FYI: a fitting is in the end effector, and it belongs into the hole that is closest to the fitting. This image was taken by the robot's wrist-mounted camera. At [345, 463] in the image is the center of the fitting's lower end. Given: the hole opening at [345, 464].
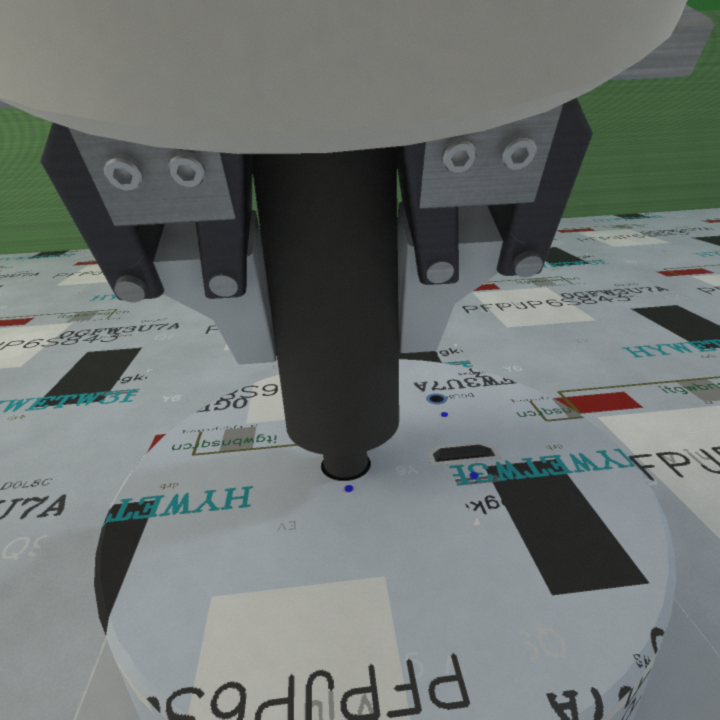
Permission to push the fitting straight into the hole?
Yes. It's lined up and straight, so guide it straight in.
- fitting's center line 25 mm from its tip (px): [339, 371]
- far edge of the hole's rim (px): [344, 449]
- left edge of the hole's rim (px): [321, 466]
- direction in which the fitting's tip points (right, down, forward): [0.04, 0.90, 0.44]
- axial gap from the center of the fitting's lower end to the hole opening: 0 mm
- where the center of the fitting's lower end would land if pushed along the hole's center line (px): [345, 464]
